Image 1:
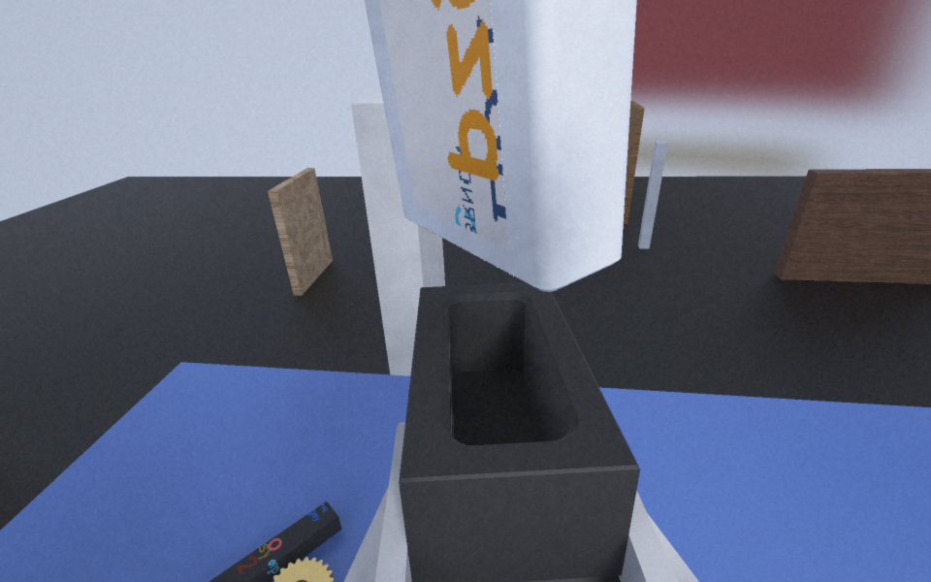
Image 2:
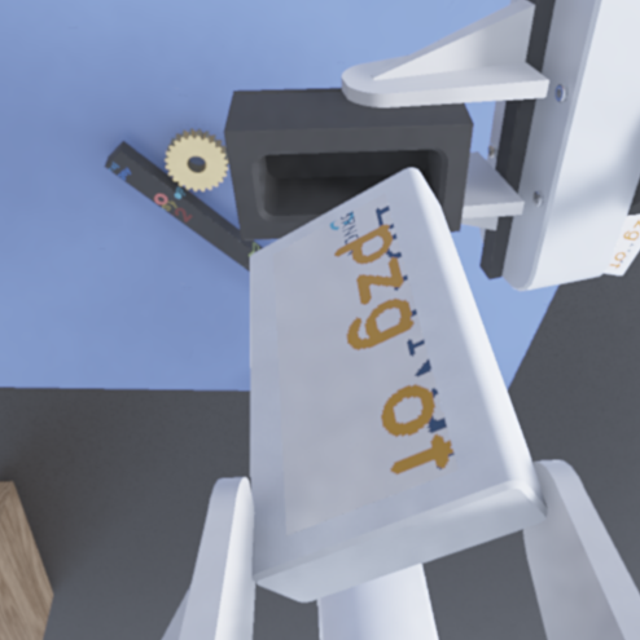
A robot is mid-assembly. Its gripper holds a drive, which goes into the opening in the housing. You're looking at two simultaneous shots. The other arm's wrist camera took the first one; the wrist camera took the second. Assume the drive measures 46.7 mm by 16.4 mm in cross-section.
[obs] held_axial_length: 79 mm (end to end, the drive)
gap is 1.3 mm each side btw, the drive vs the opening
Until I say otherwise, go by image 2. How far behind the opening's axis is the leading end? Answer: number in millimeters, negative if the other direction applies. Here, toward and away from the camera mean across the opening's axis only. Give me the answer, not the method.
-0.4
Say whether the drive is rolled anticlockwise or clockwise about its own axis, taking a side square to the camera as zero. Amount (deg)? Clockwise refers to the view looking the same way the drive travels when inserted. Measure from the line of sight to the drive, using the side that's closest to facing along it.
anticlockwise, 23°
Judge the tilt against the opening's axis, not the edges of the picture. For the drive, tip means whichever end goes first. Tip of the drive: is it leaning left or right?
Left.
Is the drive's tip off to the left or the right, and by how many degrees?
The left, 4°
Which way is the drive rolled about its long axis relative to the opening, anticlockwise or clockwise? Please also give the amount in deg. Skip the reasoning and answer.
anticlockwise, 30°
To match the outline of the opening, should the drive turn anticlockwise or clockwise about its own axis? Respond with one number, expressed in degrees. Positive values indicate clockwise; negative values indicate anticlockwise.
30
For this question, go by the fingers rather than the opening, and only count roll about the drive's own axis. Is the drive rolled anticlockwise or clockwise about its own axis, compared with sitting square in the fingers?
anticlockwise
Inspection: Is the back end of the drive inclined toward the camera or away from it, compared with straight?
The back end is inclined 5° away from the camera.
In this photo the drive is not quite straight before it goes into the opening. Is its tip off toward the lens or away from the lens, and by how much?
Toward the lens, 5°
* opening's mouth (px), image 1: [495, 348]
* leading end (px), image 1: [495, 236]
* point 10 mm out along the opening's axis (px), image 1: [495, 304]
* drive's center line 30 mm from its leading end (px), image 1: [479, 55]
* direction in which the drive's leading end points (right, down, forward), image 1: [0.12, 0.87, 0.49]
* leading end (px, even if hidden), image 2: [343, 233]
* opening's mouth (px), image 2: [351, 186]
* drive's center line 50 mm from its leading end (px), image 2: [372, 401]
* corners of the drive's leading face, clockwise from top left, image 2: [250, 256], [412, 166], [438, 210], [284, 290]
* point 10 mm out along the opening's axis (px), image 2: [352, 206]
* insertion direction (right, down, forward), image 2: [-0.06, -0.67, 0.74]
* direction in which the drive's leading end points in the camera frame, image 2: [-0.13, -0.72, 0.68]
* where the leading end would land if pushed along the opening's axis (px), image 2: [340, 185]
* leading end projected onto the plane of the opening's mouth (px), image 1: [495, 341]
